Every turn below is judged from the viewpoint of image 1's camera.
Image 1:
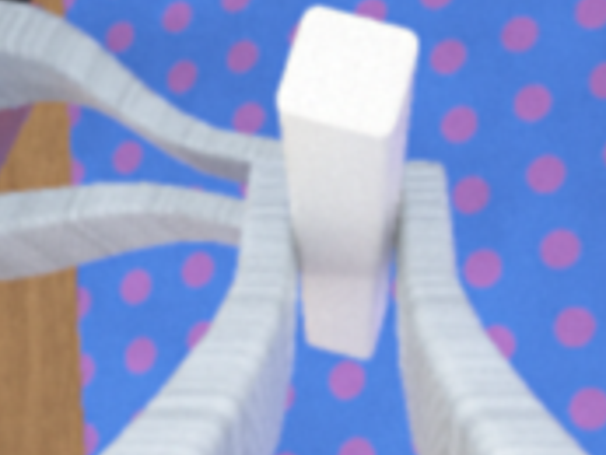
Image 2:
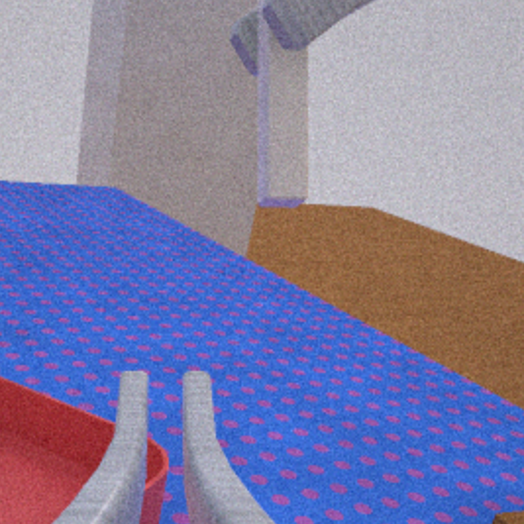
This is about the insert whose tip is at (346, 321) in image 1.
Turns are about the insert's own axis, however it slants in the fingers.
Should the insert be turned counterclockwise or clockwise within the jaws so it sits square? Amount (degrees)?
15.6° counterclockwise

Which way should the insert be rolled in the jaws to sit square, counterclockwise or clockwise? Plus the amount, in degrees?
15.6° counterclockwise
